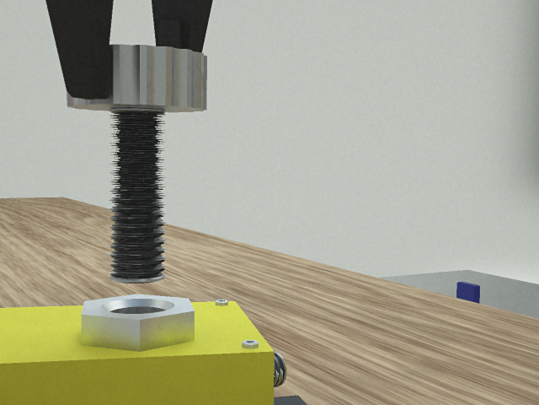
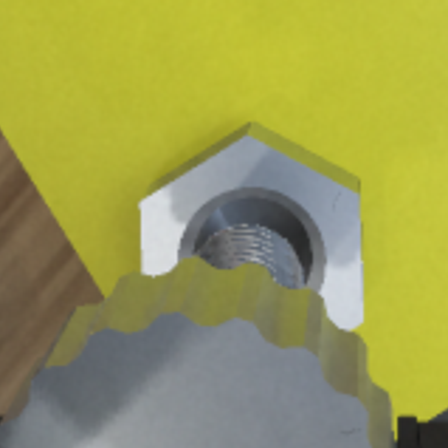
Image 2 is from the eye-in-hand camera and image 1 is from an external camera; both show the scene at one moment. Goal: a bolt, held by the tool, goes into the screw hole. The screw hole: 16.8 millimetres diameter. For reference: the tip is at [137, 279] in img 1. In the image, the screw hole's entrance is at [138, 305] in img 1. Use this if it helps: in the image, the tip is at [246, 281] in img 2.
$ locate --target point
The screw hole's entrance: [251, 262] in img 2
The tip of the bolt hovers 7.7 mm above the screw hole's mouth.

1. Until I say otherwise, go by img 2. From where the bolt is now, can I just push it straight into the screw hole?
Yes. It's lined up and straight, so slide it straight in.
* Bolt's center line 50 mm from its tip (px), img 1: [137, 101]
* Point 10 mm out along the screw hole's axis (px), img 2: [245, 287]
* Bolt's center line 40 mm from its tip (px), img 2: [214, 413]
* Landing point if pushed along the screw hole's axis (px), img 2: [251, 261]
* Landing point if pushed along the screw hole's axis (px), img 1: [137, 305]
